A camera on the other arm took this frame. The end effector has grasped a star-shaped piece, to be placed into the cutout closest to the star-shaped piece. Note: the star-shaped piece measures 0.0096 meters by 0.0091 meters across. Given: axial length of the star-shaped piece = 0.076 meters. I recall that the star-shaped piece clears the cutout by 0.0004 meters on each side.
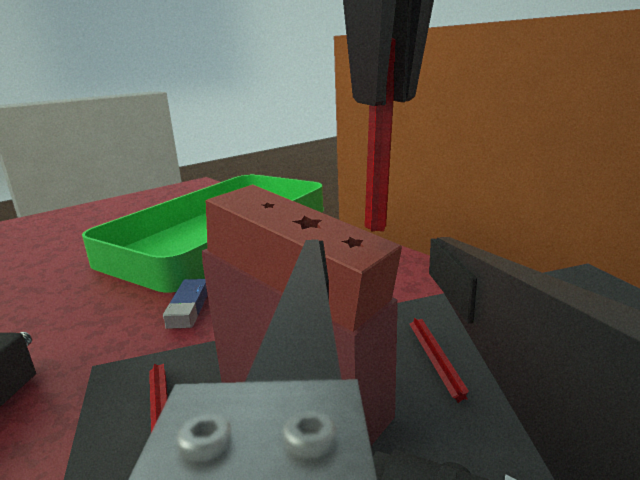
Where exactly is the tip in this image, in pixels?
[375, 229]
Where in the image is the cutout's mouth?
[353, 242]
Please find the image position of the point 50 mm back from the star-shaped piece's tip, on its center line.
[381, 109]
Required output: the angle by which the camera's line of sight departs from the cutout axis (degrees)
62°
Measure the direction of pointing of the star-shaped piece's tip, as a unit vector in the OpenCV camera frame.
[0.00, 0.93, 0.37]
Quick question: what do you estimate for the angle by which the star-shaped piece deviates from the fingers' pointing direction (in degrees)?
4°
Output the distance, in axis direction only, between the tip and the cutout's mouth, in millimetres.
7.5 mm
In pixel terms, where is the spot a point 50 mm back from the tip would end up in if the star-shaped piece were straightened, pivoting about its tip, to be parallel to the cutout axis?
[394, 112]
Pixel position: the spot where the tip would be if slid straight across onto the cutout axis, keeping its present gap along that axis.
[355, 227]
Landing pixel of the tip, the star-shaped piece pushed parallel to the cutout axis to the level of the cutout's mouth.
[373, 244]
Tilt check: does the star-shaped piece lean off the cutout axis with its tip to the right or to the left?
right
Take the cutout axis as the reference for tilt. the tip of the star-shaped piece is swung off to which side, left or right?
right
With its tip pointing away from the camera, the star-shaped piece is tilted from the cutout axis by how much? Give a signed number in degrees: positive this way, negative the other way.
-6
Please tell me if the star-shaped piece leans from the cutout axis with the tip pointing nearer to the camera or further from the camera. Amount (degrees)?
nearer, 6°
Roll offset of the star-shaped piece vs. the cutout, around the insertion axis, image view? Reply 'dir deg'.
cw 13
